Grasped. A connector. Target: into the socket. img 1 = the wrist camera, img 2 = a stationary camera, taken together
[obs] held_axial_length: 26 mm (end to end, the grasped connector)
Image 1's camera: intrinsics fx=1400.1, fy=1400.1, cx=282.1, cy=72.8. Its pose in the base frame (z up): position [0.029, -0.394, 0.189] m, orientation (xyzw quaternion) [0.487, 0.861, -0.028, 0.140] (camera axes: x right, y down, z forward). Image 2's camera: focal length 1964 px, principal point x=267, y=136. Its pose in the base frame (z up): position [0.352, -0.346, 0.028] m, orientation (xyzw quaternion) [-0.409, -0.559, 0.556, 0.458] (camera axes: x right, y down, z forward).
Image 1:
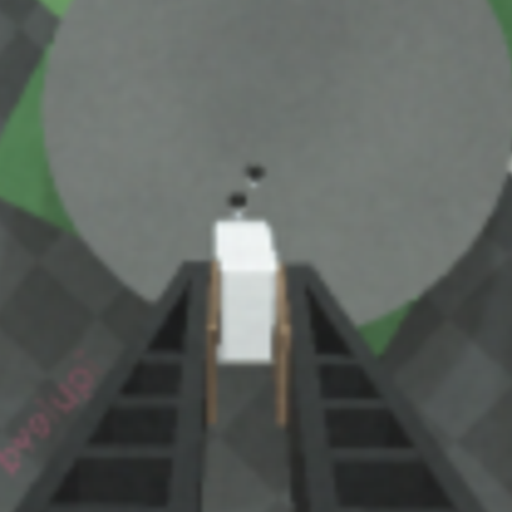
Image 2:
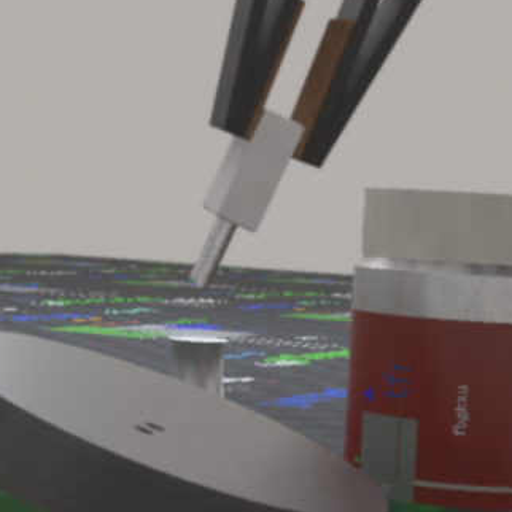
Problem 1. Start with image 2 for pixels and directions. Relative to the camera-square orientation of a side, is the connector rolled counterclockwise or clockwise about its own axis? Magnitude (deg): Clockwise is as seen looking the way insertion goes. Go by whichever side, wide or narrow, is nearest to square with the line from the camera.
Counterclockwise, 13°
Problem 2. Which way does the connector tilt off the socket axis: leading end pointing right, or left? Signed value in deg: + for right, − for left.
-4
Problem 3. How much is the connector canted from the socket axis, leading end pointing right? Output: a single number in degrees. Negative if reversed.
-4
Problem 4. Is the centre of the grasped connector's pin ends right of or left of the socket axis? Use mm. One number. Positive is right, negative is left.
-0.8
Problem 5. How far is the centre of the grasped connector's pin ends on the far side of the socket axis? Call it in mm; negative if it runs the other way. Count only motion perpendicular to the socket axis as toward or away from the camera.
0.0
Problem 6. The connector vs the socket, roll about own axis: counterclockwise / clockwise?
Counterclockwise
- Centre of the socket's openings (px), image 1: x=246, y=188
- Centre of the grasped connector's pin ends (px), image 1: x=236, y=240
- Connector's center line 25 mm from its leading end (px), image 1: x=247, y=313
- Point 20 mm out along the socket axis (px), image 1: x=242, y=238
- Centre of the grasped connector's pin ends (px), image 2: x=198, y=283
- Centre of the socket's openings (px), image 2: x=149, y=428
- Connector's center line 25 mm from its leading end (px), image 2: x=274, y=119
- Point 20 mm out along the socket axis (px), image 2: x=200, y=294
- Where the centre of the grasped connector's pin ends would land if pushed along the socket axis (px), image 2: x=144, y=426
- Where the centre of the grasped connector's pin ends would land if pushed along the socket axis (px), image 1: x=240, y=187
